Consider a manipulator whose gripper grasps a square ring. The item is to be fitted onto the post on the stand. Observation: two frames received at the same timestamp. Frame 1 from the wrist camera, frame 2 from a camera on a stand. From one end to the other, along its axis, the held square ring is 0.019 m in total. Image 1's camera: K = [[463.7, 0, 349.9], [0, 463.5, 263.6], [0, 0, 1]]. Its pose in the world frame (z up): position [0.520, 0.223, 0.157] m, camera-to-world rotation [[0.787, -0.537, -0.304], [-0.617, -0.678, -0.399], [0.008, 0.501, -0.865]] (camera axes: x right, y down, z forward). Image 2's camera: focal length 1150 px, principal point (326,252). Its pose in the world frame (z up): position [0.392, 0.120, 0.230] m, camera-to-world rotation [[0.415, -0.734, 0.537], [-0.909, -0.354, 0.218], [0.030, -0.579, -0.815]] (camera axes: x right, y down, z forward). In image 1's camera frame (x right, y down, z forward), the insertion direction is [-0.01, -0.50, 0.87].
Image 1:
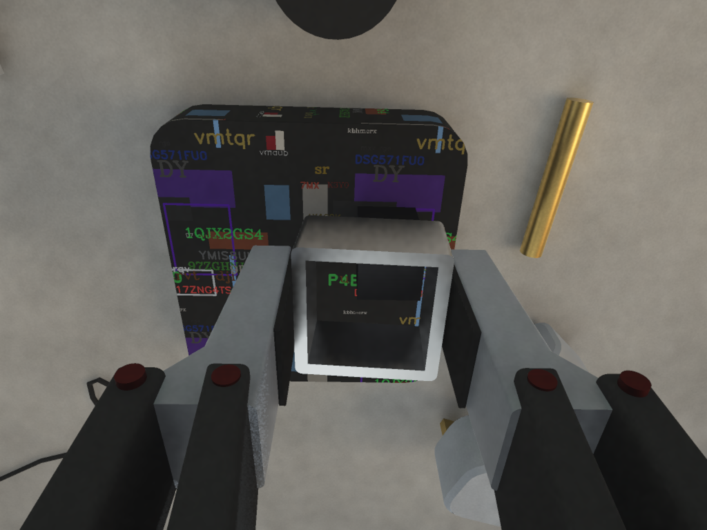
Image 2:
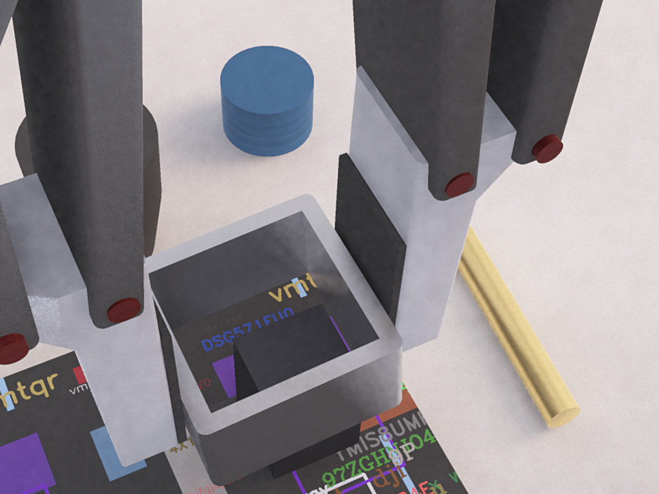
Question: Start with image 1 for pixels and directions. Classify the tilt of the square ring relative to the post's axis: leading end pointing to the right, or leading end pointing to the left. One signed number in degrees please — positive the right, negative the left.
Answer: 3

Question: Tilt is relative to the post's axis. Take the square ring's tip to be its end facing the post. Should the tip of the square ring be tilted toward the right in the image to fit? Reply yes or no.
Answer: no

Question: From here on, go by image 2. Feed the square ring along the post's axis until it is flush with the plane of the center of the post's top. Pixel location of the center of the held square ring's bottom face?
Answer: (269,372)

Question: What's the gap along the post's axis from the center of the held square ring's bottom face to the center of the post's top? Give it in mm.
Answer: 2.9 mm

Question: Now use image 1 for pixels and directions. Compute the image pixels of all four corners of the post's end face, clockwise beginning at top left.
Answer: (359,243), (427,244), (420,300), (357,299)

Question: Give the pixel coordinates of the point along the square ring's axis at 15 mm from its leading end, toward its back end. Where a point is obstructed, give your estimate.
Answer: (369,309)

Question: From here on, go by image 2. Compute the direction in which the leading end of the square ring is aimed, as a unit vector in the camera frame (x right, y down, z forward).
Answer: [0.04, 0.58, 0.81]

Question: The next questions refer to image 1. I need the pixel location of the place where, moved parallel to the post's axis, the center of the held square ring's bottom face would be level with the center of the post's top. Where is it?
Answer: (369,273)

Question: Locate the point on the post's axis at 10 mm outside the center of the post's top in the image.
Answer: (394,292)

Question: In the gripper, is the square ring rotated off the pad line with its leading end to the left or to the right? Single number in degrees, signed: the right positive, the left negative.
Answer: 4

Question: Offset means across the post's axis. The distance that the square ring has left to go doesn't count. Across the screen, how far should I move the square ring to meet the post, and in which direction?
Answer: 5.9 mm to the right

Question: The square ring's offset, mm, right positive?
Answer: -5.9 mm

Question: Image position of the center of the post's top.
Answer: (391,273)

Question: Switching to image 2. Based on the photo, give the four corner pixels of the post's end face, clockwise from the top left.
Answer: (232,338), (321,303), (366,381), (273,419)

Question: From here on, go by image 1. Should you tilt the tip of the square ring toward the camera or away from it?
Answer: toward

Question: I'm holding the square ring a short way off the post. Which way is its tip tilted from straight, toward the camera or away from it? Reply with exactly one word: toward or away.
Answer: away

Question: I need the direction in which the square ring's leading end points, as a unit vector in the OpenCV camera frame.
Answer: [0.06, -0.47, 0.88]

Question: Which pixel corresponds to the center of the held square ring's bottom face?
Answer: (370,278)

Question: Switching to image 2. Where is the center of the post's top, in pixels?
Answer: (298,359)

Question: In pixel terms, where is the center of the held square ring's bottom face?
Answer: (269,364)

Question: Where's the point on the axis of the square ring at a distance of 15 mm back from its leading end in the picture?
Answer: (261,319)
